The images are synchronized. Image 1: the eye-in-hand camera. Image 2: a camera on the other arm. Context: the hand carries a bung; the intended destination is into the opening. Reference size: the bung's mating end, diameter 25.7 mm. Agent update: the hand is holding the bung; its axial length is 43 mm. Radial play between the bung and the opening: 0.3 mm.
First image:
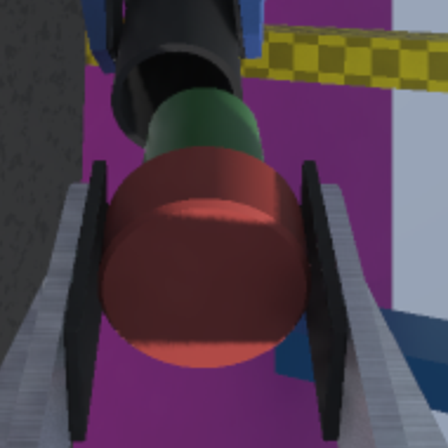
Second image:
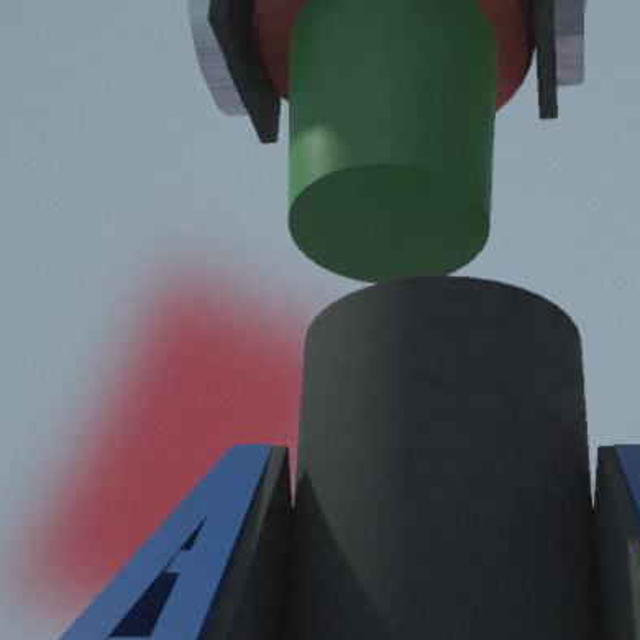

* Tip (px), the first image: (203, 135)
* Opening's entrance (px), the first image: (177, 101)
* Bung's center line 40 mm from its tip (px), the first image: (204, 278)
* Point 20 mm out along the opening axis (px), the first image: (174, 156)
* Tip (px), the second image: (389, 229)
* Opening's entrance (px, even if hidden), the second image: (443, 352)
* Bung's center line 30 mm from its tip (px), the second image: (394, 36)
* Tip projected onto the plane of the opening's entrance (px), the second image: (386, 346)
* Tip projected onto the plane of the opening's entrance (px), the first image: (203, 93)
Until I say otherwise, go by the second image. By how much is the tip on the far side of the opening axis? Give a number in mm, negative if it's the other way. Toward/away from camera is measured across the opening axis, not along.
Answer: -1.1
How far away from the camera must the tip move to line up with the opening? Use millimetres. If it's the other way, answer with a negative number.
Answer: 1.1
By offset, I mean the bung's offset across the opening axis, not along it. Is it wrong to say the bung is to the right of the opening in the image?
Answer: Yes
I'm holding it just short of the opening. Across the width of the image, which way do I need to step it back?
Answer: To the right.
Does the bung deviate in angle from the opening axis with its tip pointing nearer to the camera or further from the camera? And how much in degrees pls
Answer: 0 degrees
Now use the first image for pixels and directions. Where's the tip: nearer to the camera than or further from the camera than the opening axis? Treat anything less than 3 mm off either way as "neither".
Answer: neither
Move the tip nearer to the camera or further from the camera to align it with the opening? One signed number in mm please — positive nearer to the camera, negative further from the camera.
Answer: -2.1
